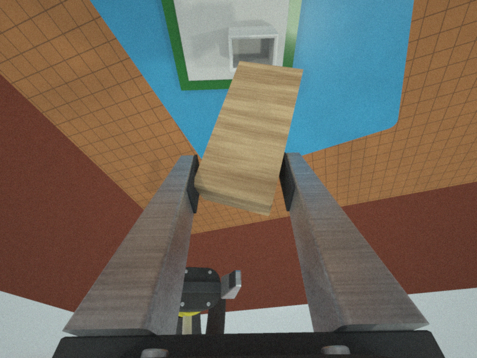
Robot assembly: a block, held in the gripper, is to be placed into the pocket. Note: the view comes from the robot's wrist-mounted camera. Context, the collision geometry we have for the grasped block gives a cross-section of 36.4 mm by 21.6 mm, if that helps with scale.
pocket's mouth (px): x=253, y=54
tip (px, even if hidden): x=269, y=79
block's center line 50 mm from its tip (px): x=248, y=149
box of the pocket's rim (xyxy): [231, 38, 274, 68]
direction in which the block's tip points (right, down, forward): [0.27, -0.90, 0.34]
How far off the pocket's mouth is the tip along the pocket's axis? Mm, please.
Hard to tell when looking along the axis: probably 83 to 106 mm. A side view would help.
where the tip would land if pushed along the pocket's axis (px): x=258, y=44
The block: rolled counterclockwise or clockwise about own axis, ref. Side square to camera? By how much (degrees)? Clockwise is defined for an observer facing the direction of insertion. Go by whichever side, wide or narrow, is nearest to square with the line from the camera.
counterclockwise, 10 degrees
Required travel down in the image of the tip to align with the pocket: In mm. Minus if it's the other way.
+7
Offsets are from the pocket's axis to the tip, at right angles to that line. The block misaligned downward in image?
No
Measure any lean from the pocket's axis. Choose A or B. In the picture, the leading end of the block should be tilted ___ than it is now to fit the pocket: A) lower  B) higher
A
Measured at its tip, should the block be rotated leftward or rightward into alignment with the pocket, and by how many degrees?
Leftward, 16°
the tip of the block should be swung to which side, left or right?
left
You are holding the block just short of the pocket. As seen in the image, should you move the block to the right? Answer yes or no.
No
